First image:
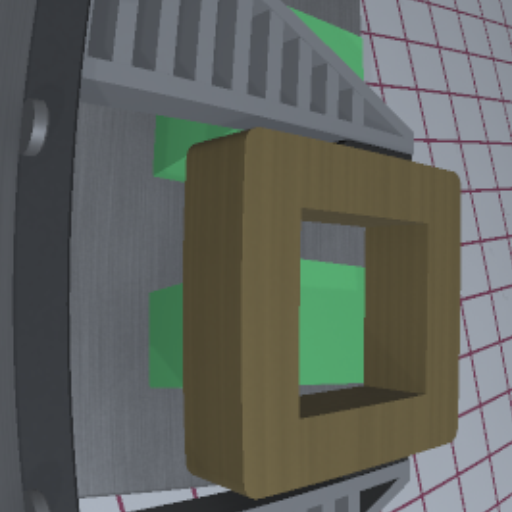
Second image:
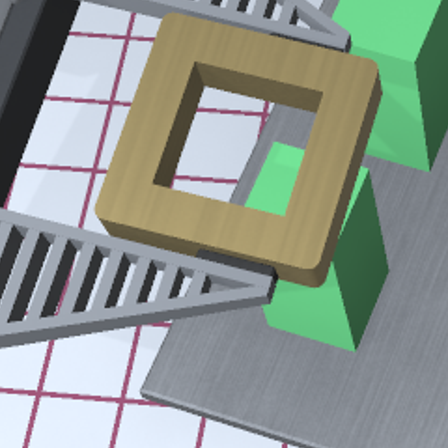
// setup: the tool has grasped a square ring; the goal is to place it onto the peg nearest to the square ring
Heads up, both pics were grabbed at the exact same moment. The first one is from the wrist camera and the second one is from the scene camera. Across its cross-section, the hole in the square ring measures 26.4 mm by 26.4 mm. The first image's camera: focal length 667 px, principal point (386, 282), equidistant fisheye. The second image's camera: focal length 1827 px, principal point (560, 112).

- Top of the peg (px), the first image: (328, 322)
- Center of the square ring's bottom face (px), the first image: (306, 308)
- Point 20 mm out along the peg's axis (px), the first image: (416, 310)
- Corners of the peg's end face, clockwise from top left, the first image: (278, 256), (370, 268), (374, 382), (281, 385)
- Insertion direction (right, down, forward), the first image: [-0.72, 0.13, 0.69]
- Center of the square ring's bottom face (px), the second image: (247, 160)
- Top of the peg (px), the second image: (302, 197)
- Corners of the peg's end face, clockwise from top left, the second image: (274, 141), (368, 168), (331, 256), (234, 227)
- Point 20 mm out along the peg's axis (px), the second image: (289, 149)
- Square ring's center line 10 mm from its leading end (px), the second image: (240, 142)
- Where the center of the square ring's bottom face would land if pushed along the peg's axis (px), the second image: (253, 178)
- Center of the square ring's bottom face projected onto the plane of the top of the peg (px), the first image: (276, 313)

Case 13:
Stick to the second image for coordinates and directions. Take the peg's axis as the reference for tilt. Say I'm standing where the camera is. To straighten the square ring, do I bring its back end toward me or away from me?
Away

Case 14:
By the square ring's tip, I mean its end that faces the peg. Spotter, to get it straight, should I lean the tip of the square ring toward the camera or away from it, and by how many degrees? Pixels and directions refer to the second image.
Toward the camera, 9°

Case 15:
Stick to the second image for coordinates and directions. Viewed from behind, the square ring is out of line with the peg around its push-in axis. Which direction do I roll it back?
Clockwise

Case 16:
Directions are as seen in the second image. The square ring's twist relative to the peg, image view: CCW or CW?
CCW

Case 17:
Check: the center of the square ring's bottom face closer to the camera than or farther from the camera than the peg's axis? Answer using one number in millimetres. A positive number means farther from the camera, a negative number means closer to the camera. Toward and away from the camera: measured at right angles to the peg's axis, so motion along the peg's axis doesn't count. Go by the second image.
7.5

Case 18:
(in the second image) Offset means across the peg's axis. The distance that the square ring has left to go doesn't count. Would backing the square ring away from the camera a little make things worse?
Yes

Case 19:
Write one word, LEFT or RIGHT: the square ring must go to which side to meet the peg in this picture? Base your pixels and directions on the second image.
RIGHT

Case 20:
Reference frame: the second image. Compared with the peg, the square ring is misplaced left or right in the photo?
Left

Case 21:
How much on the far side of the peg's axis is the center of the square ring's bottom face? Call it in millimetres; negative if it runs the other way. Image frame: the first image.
-10.9

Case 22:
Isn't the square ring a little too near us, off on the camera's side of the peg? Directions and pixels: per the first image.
Yes
